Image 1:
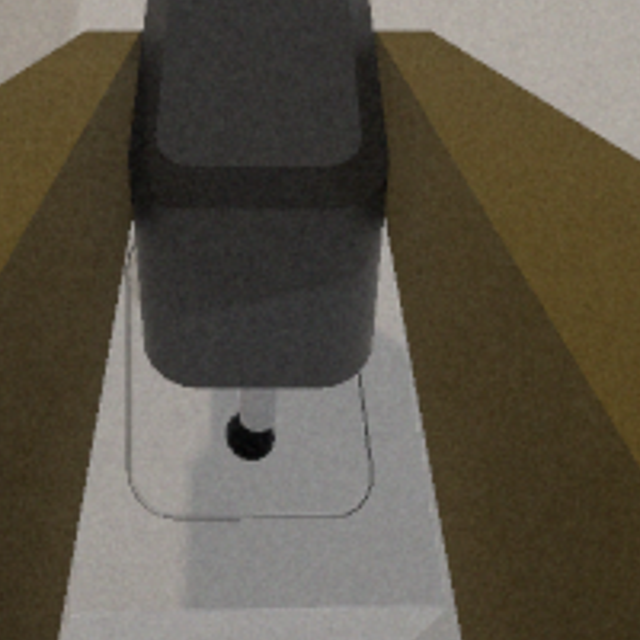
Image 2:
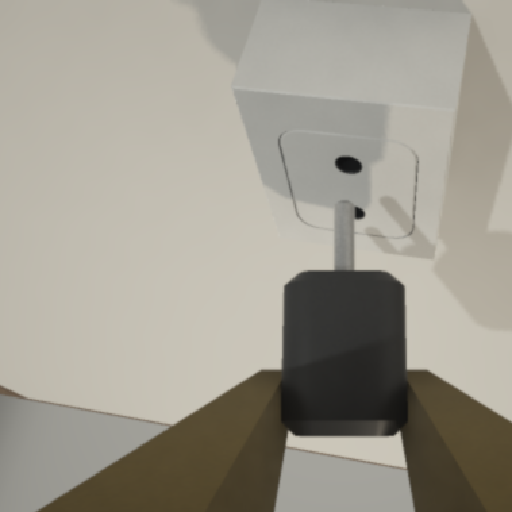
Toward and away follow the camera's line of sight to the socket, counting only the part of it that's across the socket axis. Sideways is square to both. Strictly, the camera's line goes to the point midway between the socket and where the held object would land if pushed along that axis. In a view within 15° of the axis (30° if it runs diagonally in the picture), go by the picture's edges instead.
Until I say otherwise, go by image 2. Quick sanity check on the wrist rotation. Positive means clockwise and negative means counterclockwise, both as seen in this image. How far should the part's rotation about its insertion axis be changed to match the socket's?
-5°
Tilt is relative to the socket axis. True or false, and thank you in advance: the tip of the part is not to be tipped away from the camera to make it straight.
False
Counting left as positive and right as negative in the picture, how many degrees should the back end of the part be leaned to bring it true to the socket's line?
13°
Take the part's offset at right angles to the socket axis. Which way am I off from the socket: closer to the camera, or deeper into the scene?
Closer to the camera.
